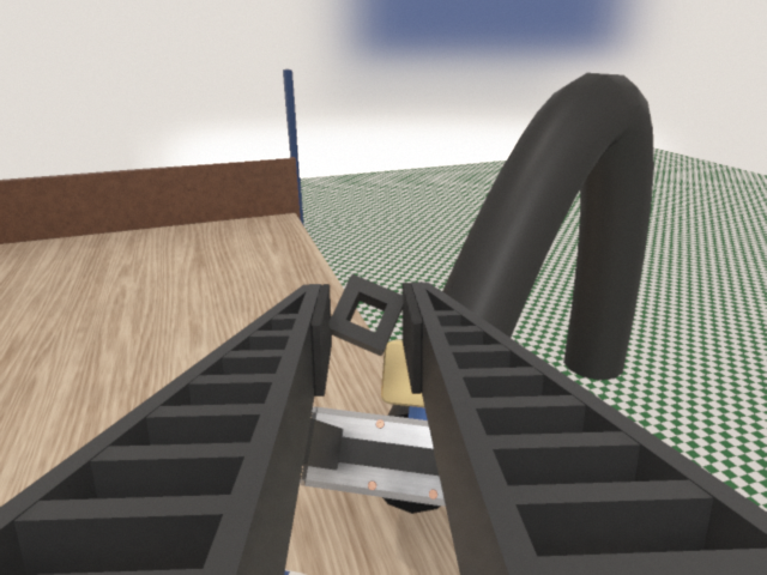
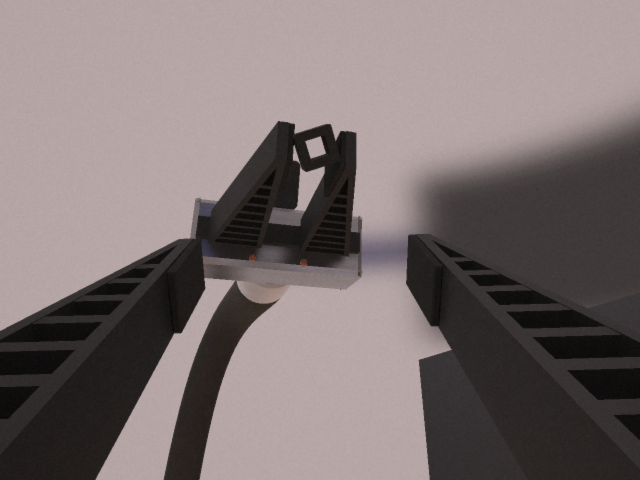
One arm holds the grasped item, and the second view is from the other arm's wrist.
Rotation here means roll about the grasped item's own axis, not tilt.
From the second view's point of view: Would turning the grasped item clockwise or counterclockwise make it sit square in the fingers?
Clockwise

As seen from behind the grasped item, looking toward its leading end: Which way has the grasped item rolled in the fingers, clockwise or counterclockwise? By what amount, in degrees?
25.0° clockwise
